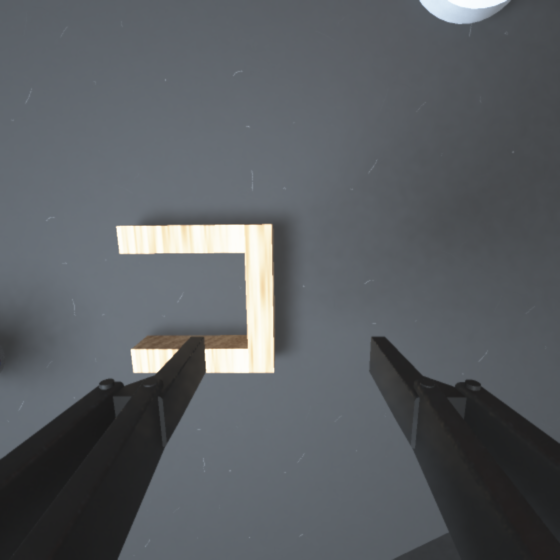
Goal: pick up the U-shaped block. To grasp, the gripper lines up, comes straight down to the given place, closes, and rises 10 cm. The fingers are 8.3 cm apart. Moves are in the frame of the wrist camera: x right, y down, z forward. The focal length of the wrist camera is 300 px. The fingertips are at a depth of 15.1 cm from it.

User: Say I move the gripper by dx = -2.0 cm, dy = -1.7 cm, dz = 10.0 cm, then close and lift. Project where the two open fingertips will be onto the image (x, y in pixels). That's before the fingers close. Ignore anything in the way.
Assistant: (211, 304) and (310, 303)

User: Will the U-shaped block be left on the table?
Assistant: No
